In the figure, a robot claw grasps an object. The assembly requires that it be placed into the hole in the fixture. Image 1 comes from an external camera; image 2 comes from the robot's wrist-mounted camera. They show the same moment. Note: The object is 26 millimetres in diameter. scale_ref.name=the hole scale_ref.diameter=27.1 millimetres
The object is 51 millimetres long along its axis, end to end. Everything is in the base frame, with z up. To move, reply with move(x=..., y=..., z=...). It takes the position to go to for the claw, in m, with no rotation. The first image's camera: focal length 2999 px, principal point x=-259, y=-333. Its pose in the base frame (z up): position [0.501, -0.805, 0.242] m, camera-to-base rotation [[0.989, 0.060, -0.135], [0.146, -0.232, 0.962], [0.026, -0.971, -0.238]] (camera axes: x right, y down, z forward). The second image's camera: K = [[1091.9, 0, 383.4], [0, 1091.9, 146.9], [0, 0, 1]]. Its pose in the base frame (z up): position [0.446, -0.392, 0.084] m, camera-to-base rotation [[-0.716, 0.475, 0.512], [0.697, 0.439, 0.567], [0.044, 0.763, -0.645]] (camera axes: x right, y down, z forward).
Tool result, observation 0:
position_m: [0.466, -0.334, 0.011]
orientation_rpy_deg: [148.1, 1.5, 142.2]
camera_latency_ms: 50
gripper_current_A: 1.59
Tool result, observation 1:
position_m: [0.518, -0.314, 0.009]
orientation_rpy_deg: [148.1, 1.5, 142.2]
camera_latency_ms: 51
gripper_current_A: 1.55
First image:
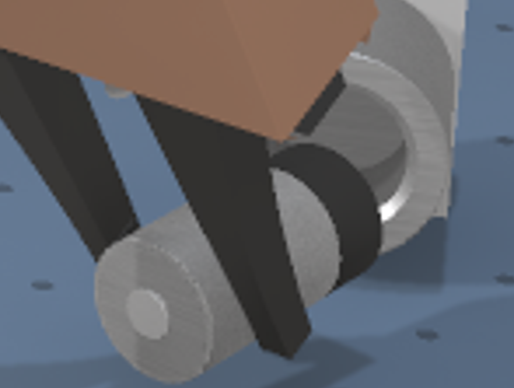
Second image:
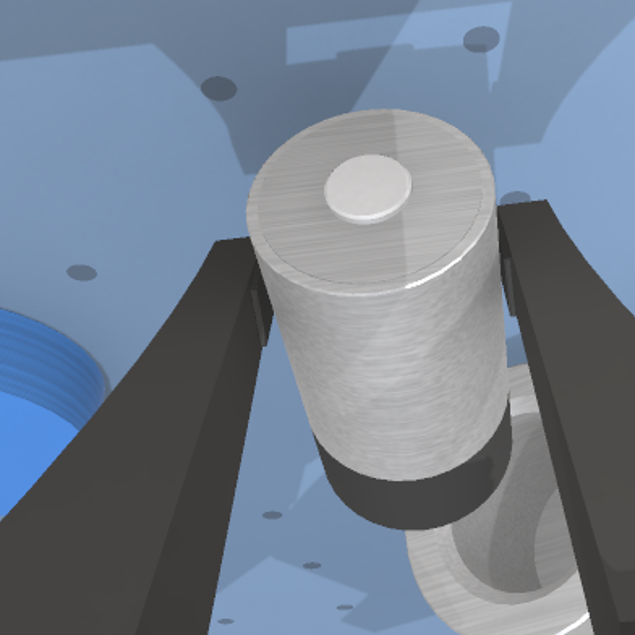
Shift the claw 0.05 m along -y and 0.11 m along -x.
move(x=0.408, y=-0.364, z=0.009)
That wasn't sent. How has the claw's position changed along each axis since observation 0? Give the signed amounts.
[0.052, 0.020, -0.002]
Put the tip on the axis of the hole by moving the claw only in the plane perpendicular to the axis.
move(x=0.518, y=-0.314, z=0.009)
